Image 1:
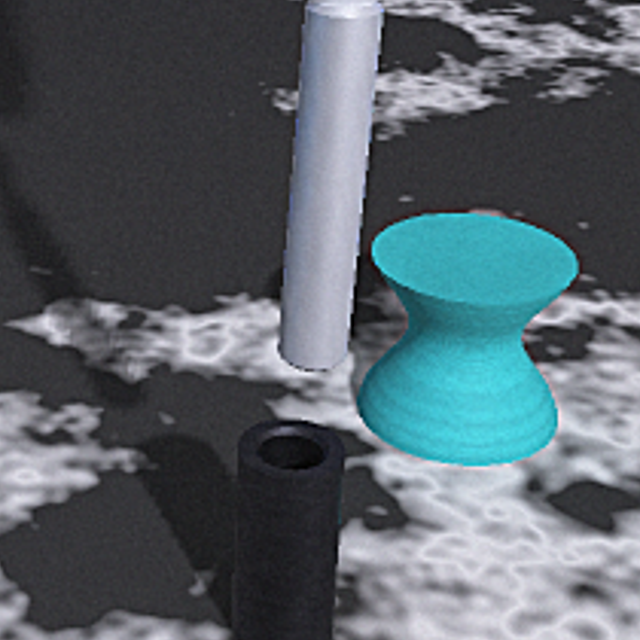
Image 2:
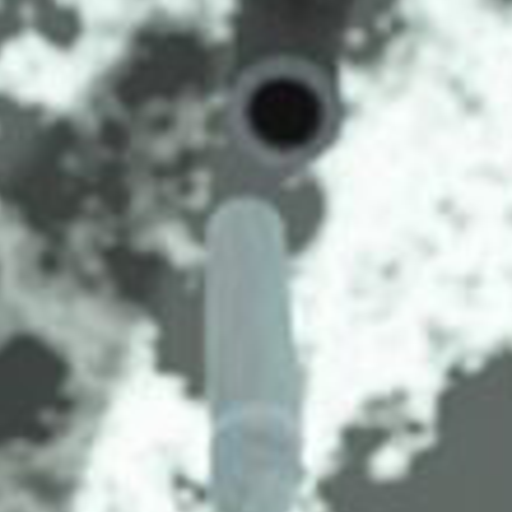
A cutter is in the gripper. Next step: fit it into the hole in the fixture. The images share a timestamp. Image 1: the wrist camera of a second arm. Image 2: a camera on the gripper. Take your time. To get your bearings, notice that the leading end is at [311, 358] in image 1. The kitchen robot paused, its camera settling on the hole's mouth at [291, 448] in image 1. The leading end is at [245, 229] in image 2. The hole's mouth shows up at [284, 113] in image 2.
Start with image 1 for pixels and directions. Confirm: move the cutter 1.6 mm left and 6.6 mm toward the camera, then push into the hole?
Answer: Not yet. That move goes the wrong way. Shift the cutter 1.6 mm left and 6.6 mm away from the camera. Then guide it straight in.
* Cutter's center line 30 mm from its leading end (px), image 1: [337, 82]
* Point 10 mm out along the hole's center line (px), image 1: [295, 372]
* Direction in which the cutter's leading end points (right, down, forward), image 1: [0.01, 0.89, 0.45]
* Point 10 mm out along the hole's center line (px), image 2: [285, 148]
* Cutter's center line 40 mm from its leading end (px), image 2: [257, 466]
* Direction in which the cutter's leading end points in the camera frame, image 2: [-0.04, -0.35, 0.94]
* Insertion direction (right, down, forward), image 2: [0.00, -0.35, 0.94]
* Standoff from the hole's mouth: 16.0 mm
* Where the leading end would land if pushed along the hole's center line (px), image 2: [248, 166]
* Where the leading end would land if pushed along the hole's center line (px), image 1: [304, 483]

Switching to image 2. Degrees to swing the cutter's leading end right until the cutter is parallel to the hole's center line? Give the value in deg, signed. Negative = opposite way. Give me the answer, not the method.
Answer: 2
